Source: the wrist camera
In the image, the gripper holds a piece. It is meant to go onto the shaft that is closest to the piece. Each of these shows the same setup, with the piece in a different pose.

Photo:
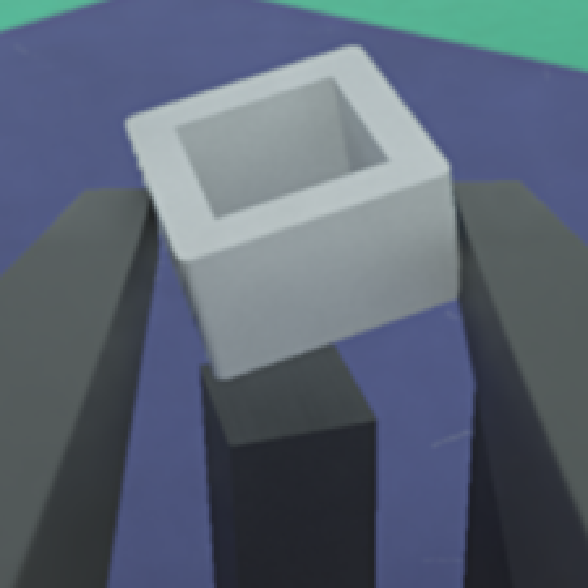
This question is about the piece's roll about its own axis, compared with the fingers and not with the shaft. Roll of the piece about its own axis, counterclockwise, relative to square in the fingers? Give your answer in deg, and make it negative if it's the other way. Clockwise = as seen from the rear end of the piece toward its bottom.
16.9
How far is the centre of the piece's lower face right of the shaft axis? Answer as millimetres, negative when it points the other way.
2.4
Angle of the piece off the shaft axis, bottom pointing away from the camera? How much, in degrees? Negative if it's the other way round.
12.0
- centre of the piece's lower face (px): (304, 262)
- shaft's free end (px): (285, 391)

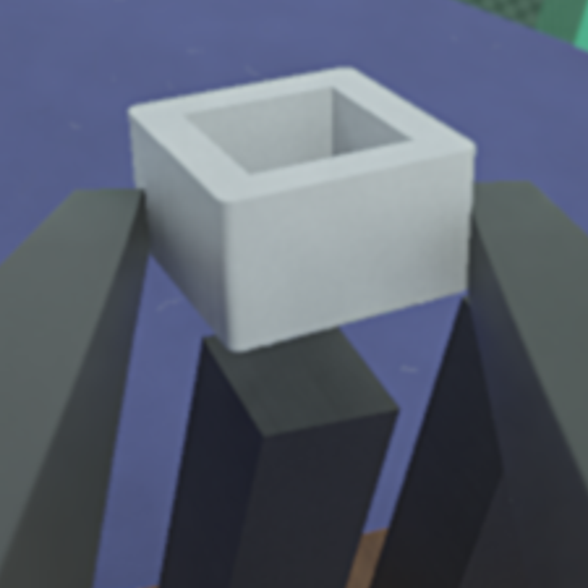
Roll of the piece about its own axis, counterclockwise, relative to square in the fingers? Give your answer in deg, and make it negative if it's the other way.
25.6
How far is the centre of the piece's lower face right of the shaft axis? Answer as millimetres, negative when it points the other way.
-2.8
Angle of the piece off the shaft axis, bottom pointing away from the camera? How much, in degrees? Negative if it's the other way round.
-4.7
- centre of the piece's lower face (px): (297, 265)
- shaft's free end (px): (299, 371)

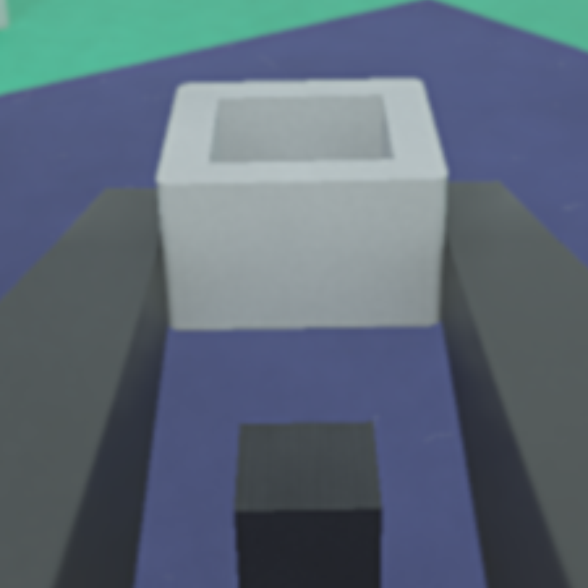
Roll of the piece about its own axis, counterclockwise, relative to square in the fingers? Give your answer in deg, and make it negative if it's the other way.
0.0
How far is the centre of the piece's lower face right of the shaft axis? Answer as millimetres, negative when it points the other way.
0.0
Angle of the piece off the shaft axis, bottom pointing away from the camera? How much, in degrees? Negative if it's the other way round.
0.0
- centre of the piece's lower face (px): (303, 265)
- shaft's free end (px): (307, 463)

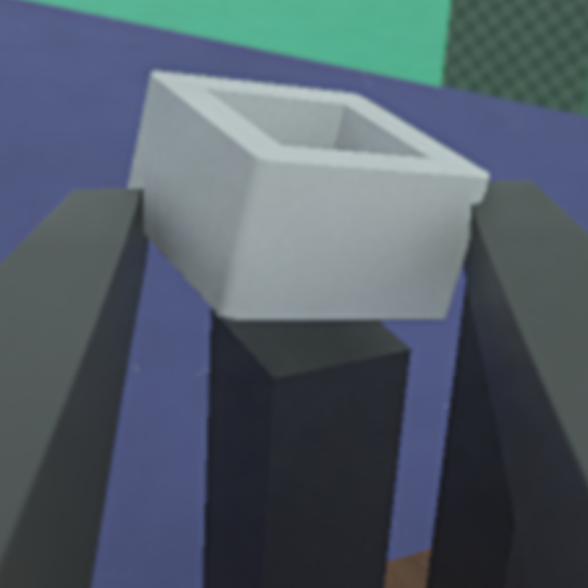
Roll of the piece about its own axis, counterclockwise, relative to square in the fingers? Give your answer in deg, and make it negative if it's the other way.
28.6
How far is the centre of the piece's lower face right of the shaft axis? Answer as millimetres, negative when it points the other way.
-3.5
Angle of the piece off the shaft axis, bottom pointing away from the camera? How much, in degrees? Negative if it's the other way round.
-5.5
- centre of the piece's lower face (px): (280, 264)
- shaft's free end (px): (308, 327)

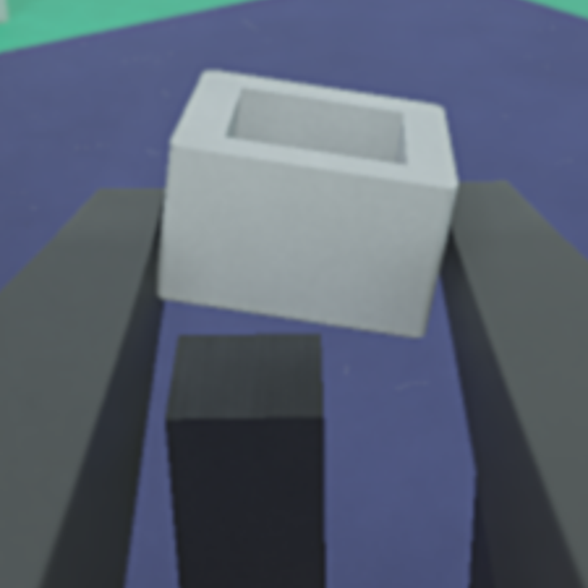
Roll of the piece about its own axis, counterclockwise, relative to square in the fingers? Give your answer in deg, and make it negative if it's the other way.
-3.3
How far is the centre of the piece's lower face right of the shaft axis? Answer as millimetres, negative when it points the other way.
5.7
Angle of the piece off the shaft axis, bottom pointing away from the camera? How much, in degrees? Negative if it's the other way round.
-3.7
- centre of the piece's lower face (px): (297, 264)
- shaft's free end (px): (247, 373)

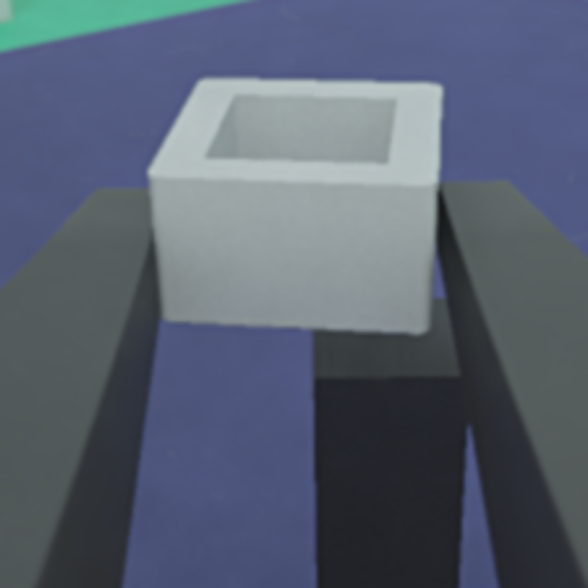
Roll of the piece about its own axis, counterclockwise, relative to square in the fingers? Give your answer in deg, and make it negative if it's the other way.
-7.3
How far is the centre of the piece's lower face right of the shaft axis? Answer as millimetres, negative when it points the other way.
-8.5
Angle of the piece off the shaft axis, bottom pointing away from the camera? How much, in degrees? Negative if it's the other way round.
0.0
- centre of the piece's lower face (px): (308, 265)
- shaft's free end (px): (386, 335)

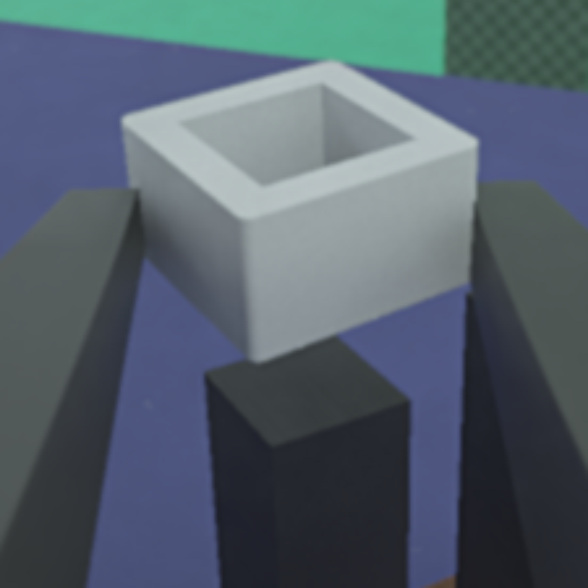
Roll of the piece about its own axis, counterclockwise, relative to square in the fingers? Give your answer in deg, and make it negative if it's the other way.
31.2
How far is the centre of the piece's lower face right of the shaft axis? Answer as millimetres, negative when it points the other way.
-0.1
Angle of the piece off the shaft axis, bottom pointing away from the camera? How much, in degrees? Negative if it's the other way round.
4.3
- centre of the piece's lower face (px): (299, 264)
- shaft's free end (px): (304, 385)

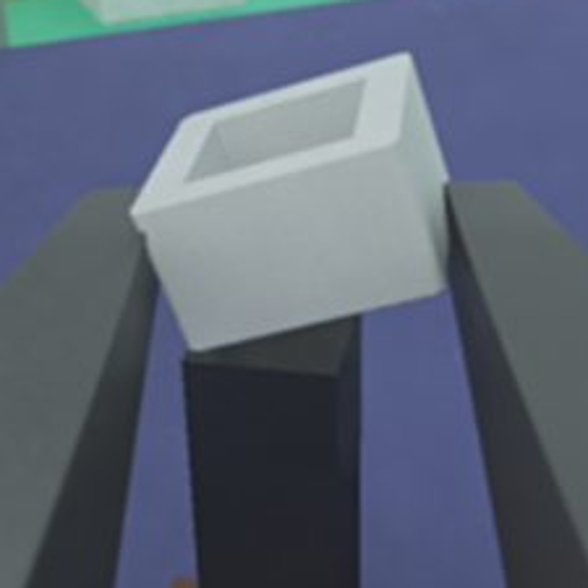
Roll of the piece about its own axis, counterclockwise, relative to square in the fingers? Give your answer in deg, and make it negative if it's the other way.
-7.6
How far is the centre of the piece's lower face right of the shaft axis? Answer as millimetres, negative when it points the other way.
5.7
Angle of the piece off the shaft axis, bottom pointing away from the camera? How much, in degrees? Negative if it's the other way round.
-3.4
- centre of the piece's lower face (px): (327, 262)
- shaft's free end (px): (275, 326)
